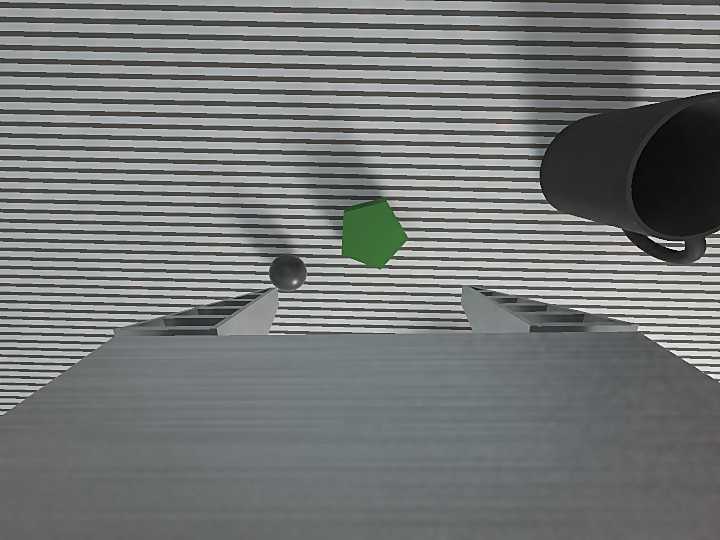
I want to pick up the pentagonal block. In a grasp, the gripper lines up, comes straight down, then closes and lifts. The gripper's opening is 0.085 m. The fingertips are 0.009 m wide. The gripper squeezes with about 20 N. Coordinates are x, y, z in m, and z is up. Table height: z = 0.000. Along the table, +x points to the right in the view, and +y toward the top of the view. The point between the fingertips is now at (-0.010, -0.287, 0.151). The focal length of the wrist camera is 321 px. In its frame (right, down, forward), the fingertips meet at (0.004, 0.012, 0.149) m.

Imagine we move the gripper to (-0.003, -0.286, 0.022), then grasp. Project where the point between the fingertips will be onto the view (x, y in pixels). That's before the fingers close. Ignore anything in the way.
(374, 232)

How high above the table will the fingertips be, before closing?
0.022 m

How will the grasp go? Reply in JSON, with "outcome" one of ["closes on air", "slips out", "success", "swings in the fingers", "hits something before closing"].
{"outcome": "success"}
